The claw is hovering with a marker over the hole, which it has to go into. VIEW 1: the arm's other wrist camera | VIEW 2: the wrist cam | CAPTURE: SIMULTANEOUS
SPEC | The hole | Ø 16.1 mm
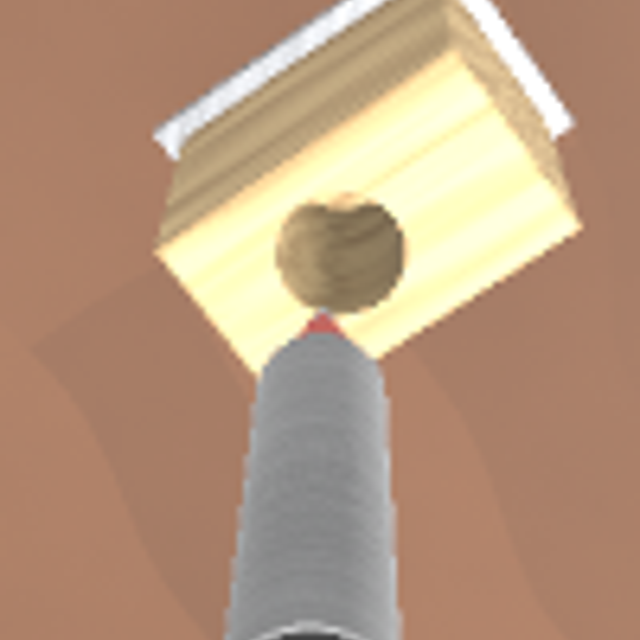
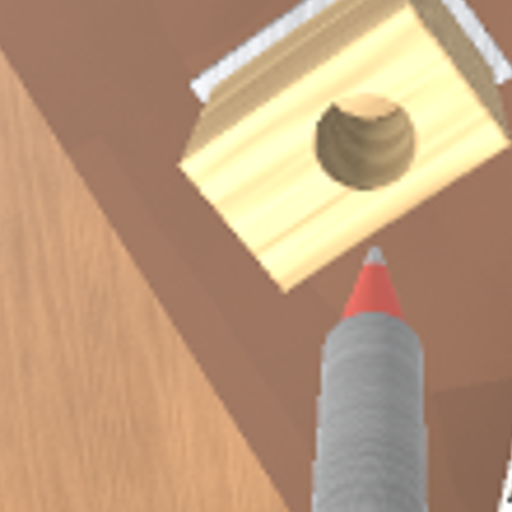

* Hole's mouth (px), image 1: [340, 254]
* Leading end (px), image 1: [323, 313]
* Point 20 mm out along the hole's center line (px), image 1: [340, 315]
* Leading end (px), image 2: [375, 249]
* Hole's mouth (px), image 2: [365, 142]
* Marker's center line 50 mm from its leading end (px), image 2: [370, 458]
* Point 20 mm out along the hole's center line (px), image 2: [363, 183]
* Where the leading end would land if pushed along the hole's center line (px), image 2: [377, 174]
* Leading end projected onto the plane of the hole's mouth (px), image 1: [326, 212]
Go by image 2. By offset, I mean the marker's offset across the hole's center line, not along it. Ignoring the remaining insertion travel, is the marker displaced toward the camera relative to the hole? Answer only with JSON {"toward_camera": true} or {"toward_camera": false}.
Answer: {"toward_camera": false}
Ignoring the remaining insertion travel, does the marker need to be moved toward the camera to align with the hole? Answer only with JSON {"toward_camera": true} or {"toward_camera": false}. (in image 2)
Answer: {"toward_camera": true}
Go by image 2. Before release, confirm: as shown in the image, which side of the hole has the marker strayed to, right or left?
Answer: Right
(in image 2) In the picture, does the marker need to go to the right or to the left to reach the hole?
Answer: It needs to go to the left.
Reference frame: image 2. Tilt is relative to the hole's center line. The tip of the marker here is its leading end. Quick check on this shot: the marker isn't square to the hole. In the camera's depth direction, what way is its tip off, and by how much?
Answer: Toward the camera, 6°
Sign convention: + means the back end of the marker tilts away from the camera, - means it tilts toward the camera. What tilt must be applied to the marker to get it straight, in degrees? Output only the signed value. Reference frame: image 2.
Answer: -6
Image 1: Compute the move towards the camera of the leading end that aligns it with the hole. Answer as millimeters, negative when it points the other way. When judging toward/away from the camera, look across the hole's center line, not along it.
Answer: -5.4
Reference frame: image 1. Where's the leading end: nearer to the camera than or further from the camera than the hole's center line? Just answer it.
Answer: Nearer
